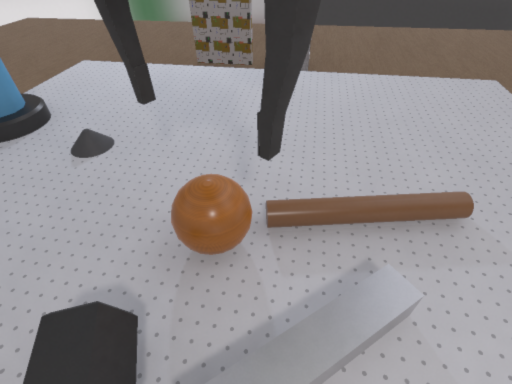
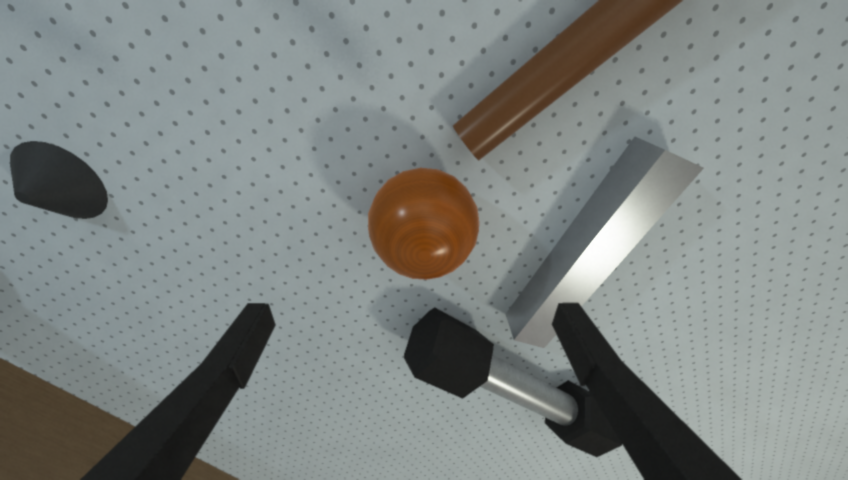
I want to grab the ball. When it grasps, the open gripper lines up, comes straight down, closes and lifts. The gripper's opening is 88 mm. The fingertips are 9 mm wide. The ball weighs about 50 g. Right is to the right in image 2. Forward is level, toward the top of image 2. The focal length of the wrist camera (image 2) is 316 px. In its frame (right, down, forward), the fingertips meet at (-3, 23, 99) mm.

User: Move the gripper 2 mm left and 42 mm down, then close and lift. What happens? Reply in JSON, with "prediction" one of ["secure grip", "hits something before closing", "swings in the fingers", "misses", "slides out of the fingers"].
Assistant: {"prediction": "slides out of the fingers"}
